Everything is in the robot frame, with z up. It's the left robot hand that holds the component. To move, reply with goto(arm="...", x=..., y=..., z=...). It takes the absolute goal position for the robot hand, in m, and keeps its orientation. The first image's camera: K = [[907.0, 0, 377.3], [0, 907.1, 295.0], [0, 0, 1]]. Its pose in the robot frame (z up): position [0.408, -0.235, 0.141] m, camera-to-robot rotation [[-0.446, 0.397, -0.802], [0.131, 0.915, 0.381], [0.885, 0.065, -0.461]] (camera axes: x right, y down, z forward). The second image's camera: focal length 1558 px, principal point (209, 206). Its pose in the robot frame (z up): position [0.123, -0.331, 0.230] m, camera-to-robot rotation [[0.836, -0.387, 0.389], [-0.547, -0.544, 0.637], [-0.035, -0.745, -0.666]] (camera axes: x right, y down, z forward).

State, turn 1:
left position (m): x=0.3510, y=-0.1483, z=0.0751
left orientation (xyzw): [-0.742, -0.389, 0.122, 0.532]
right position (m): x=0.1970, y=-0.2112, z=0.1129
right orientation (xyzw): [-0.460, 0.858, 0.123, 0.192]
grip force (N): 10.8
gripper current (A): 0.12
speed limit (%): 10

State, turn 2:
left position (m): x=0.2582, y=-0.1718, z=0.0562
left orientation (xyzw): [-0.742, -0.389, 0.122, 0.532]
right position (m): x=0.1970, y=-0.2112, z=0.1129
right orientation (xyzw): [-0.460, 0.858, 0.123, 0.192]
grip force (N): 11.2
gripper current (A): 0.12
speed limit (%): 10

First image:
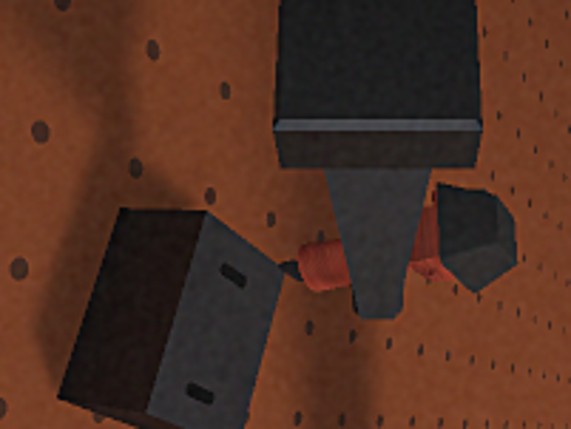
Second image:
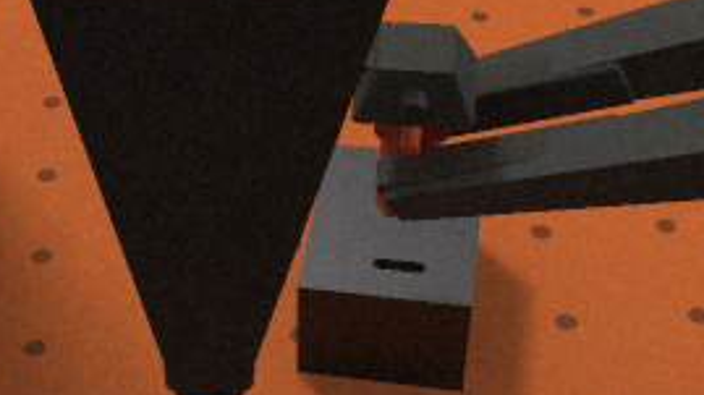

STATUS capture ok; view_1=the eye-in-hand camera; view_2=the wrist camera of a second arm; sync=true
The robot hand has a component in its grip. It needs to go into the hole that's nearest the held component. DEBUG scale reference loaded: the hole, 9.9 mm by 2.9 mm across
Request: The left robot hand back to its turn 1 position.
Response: goto(arm="left", x=0.3510, y=-0.1483, z=0.0751)
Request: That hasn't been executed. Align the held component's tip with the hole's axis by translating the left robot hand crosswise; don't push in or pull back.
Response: goto(arm="left", x=0.2584, y=-0.1703, z=0.0562)
